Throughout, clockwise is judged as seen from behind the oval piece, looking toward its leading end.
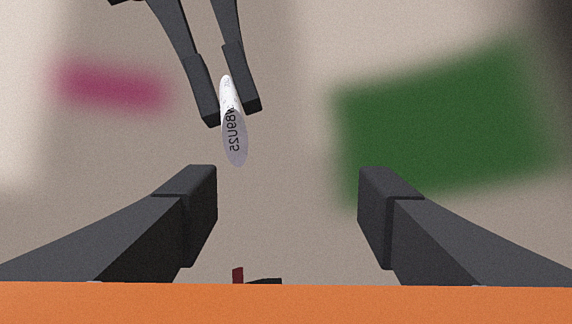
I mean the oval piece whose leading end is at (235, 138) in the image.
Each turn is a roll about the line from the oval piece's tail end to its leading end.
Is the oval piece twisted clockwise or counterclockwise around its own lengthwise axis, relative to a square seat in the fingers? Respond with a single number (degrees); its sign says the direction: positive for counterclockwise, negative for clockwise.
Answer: +13

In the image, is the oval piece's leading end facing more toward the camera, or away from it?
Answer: Toward

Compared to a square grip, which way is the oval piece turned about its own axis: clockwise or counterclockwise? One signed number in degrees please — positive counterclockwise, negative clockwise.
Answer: +13
